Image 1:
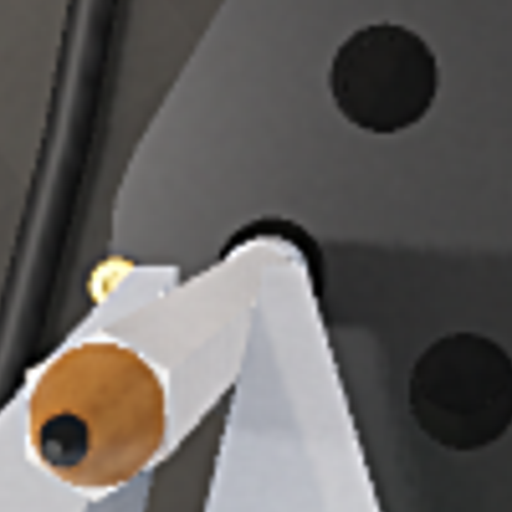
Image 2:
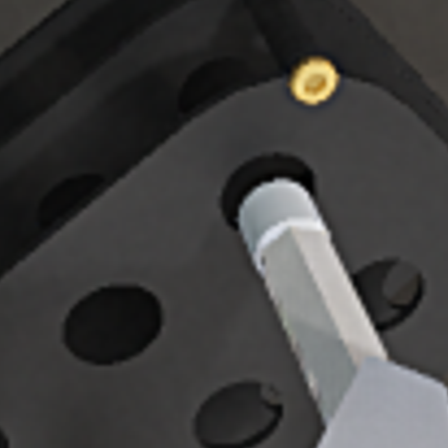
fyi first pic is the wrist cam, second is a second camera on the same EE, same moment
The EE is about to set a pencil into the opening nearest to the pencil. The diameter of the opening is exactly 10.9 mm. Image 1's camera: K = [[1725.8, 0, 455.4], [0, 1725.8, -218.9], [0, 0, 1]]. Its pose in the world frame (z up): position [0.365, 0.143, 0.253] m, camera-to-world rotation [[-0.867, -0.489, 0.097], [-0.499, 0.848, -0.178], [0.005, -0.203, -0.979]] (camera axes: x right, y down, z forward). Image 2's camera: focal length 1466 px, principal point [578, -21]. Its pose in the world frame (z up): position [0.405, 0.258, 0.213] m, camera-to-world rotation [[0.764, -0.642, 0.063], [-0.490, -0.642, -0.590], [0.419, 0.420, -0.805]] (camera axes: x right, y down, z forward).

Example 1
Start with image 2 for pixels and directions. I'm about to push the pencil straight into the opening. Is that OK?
Yes. It's lined up and straight, so push it straight in.
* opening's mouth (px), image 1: [271, 274]
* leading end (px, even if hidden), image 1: [268, 279]
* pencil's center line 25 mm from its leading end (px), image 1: [238, 303]
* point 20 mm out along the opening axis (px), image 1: [248, 291]
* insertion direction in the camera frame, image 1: [-0.01, 0.20, 0.98]
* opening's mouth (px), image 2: [268, 195]
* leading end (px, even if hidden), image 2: [272, 207]
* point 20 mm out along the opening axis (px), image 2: [318, 301]
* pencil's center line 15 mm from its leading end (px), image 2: [309, 287]
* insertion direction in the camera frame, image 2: [-0.42, -0.42, 0.80]
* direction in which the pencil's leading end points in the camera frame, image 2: [-0.42, -0.42, 0.80]
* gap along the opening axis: 3 mm
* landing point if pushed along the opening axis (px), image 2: [266, 194]
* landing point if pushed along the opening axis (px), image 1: [271, 277]
